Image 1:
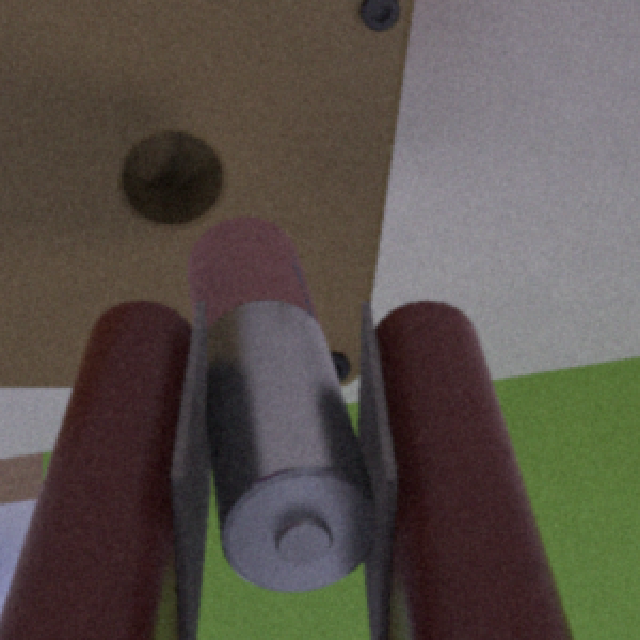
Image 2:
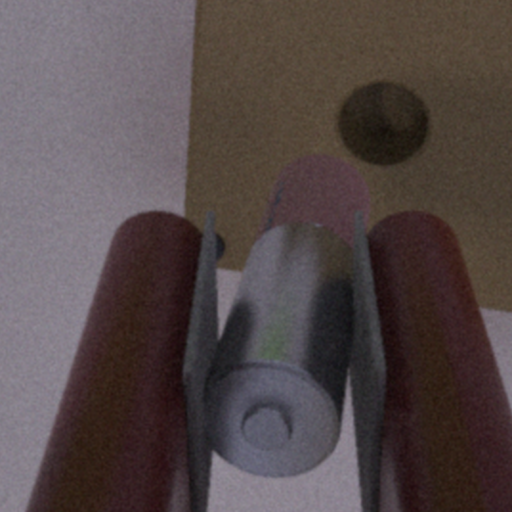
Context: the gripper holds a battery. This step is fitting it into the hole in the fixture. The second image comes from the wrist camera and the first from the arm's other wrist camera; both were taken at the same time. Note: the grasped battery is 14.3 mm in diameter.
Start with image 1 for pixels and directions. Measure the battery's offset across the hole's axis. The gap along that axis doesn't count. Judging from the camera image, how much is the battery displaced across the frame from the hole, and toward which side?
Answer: 7.7 mm toward the right
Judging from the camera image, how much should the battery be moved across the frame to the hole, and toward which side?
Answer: 7.7 mm toward the left
